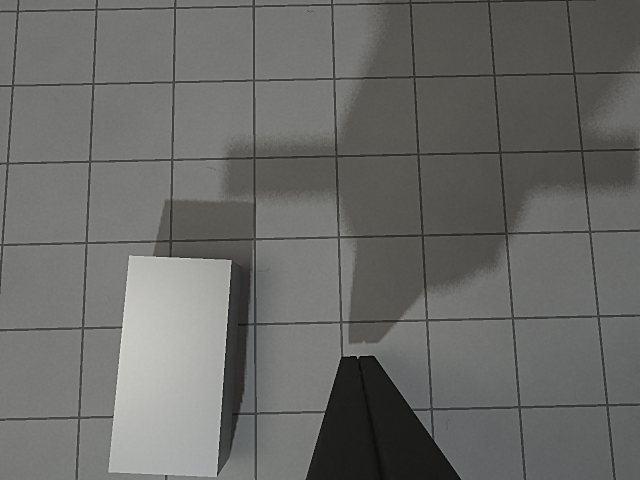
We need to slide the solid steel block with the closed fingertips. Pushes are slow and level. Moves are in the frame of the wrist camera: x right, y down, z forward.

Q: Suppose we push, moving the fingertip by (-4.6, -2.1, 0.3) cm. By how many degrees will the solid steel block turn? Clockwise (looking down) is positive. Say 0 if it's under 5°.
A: -30

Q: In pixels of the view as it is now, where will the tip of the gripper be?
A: (191, 289)

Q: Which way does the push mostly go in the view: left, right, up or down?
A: left

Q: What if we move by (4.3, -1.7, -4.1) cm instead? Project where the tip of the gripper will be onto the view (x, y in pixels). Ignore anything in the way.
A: (593, 335)
